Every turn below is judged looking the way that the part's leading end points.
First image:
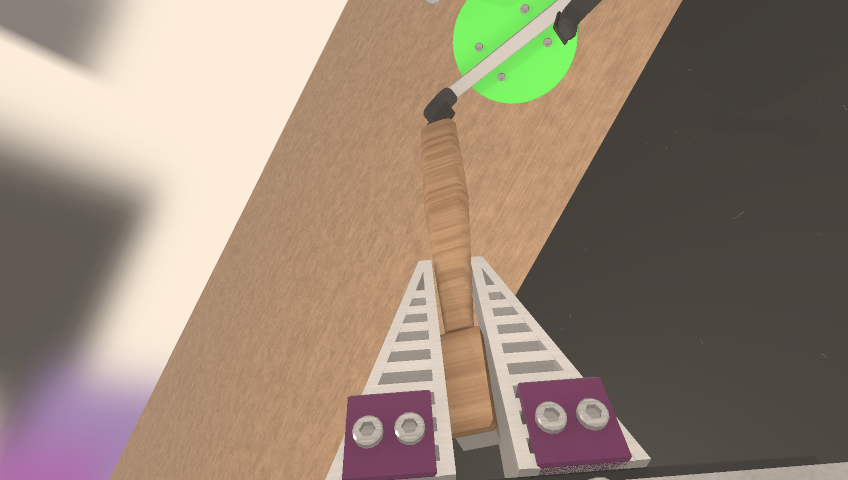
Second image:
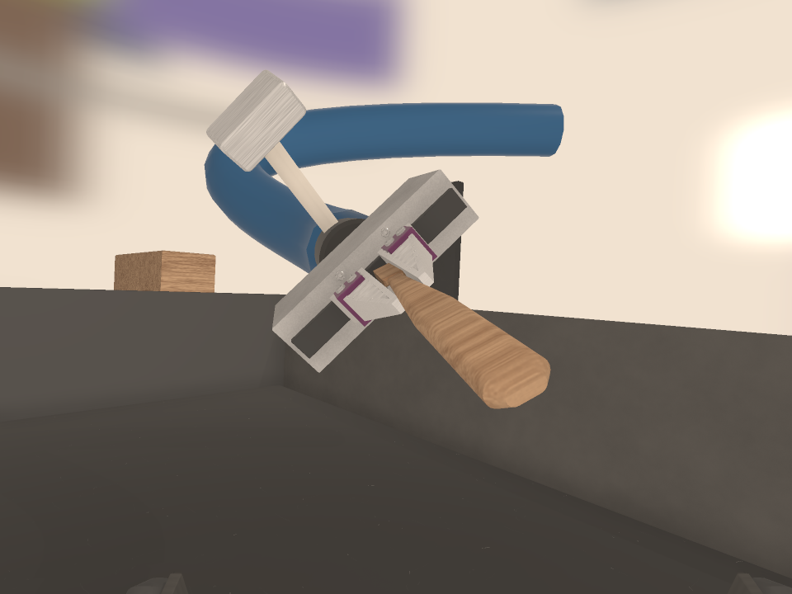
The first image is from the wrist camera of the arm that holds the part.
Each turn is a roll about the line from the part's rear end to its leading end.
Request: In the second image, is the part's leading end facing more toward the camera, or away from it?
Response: toward

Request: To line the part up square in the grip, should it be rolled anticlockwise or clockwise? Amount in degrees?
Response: 17.2° clockwise

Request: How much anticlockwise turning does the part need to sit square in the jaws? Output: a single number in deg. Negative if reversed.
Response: -17.2
